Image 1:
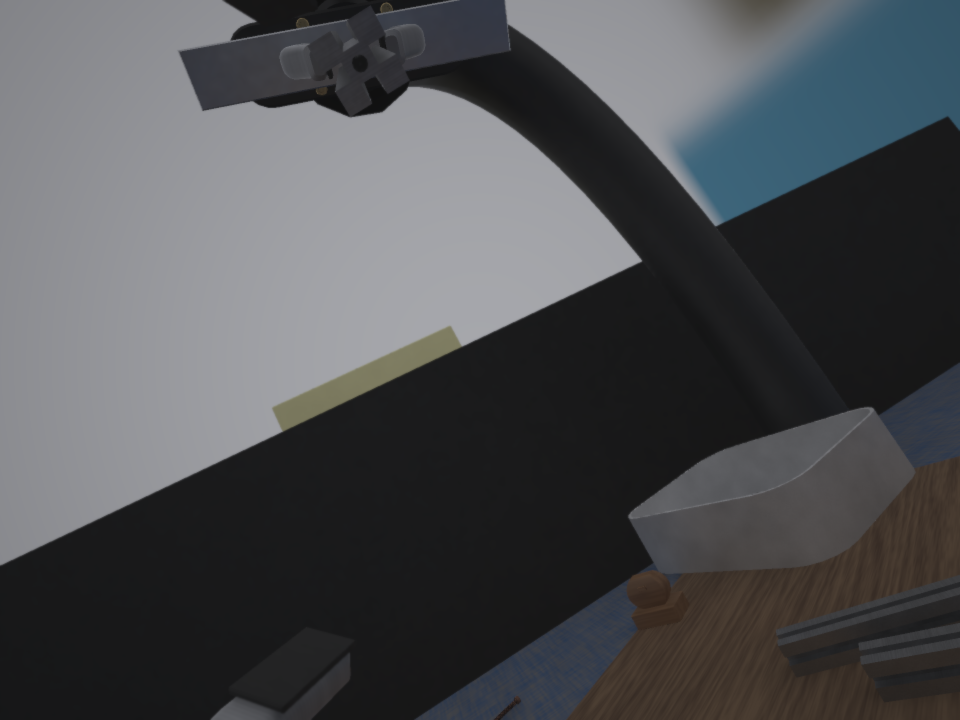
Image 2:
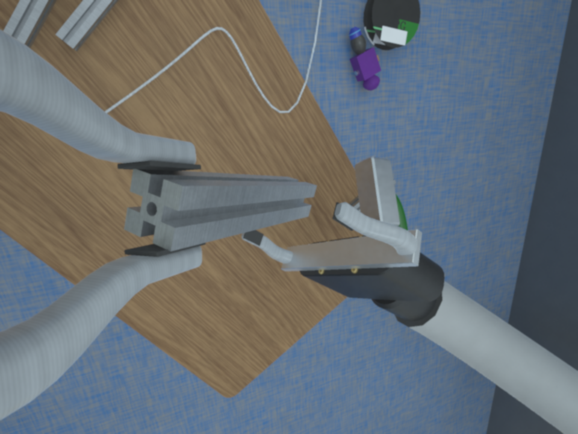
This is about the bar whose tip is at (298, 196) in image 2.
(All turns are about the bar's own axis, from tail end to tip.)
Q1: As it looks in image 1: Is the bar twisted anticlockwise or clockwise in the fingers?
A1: anticlockwise
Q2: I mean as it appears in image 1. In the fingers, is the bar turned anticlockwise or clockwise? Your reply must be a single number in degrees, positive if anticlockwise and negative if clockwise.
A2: 18
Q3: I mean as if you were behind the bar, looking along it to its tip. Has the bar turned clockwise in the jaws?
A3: yes
